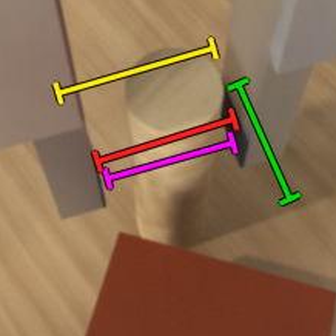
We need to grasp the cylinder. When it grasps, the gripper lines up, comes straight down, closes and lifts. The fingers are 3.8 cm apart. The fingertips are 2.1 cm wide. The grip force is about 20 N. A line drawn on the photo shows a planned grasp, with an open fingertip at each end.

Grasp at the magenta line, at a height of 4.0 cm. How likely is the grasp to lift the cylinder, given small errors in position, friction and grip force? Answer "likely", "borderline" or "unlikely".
likely
